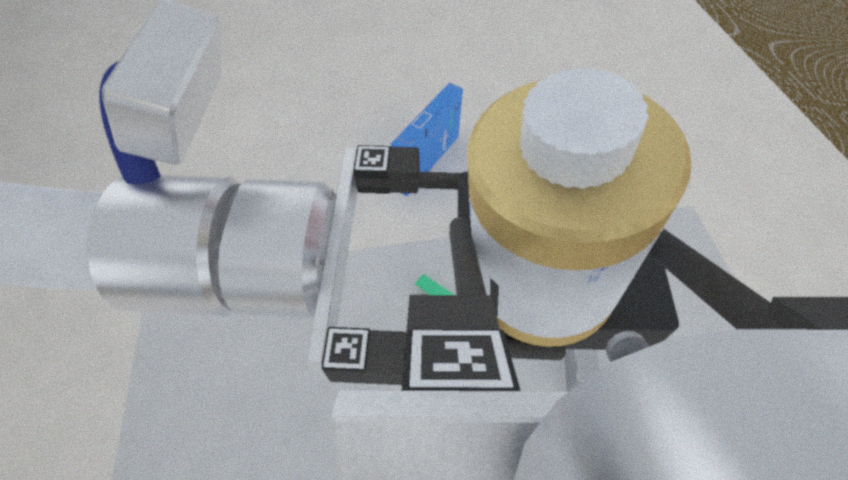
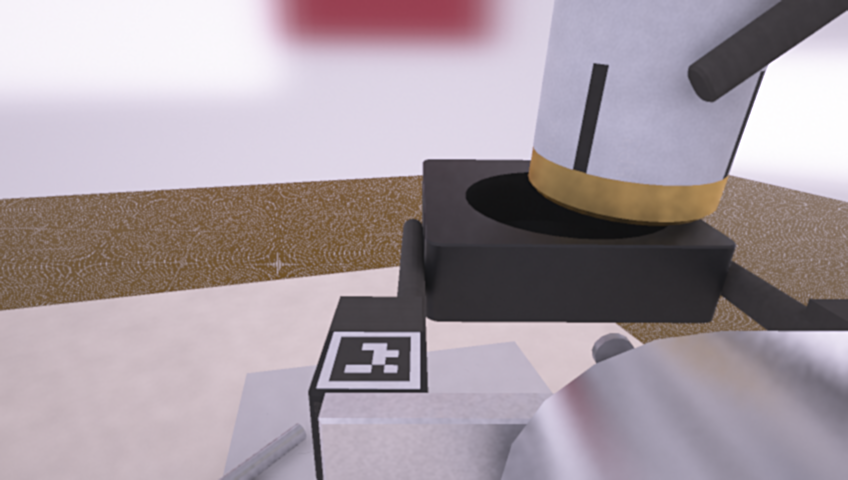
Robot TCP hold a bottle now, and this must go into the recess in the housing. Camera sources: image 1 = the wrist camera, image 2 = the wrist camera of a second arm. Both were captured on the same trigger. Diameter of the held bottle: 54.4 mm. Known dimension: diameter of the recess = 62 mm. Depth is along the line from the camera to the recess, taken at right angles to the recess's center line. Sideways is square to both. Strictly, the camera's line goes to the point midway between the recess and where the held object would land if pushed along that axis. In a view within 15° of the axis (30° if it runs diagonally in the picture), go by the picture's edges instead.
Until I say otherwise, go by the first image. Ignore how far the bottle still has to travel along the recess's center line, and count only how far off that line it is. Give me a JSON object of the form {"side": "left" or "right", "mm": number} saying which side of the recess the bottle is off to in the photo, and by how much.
{"side": "right", "mm": 5.1}
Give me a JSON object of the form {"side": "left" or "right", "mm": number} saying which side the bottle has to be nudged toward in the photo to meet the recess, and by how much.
{"side": "left", "mm": 5.1}
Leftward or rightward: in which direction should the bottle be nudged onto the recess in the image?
Leftward
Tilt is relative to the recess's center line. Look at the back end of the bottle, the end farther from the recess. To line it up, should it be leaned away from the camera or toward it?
Away
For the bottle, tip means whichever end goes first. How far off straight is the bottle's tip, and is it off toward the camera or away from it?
2°, away from the camera
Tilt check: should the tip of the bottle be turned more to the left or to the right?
left
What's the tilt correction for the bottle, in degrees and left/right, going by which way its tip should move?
2° left
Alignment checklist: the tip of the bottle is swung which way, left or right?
right
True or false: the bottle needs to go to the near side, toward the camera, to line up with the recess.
False
